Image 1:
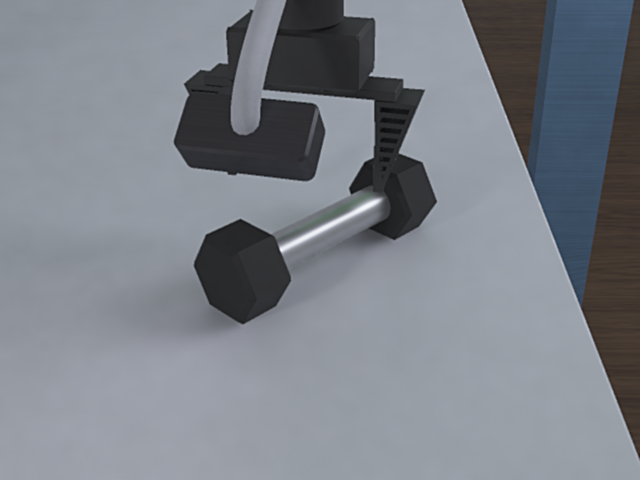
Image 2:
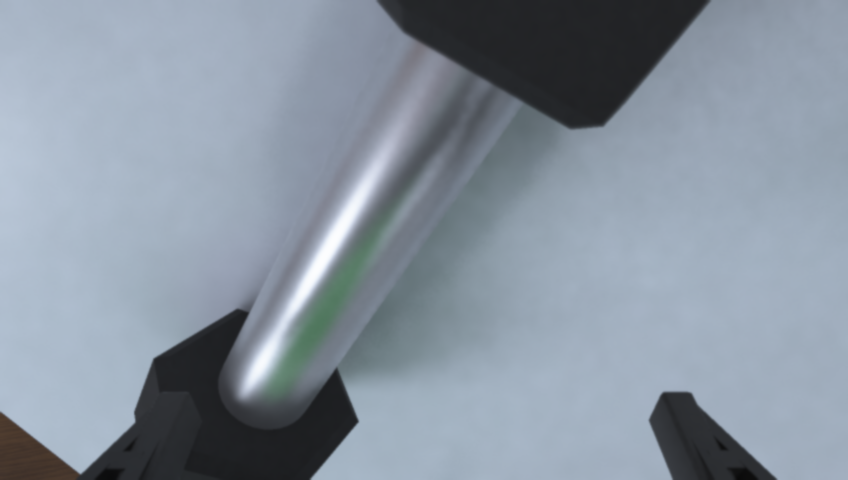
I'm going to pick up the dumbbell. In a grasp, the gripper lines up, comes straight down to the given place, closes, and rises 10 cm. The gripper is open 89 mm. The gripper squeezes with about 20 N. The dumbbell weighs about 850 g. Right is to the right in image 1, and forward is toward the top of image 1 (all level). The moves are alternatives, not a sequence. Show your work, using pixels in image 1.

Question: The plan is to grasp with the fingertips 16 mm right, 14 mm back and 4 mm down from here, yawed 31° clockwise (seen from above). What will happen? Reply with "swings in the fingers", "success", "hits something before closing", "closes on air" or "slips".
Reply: Open fingertips: [283, 173] and [383, 220]
Their height above the table: 43 mm
Way in: clear.
Between the pads: nothing. They close 7 mm short of it.
Answer: closes on air

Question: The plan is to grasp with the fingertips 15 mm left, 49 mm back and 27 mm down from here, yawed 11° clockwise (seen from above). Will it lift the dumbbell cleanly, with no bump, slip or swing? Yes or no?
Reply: Open fingertips: [217, 242] and [347, 276]
Their height above the table: 19 mm
Way in: clear.
The fingers overlap it by 17 mm from their tips.
Width at the pads: 27 mm
Once gripped, the pads press on it about 15° from head-on.
Weight: about 850 g
Center of mass: [322, 230], 36 mm horizontally from the middle of where it's gripped
That's more twist than the pads can resist.
Answer: No

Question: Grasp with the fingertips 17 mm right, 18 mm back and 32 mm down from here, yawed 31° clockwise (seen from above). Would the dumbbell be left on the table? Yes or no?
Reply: Open fingertips: [285, 215] and [383, 266]
Their height above the table: 14 mm
Way in: clear.
The fingers overlap it by 22 mm from their tips.
Width at the pads: 23 mm
Once gripped, the pads press on it head-on.
Weight: about 850 g
Center of mass: [322, 230], 8 mm horizontally from the middle of where it's gripped
The pads can hold that.
Answer: No

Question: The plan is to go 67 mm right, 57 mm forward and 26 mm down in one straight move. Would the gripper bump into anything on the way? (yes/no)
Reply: Path of the gripper's tip: [305, 180] to [402, 176]
Height above the table: 47 mm to 21 mm
After 16 mm, a finger hits the dumbbell at [394, 183].
Answer: yes
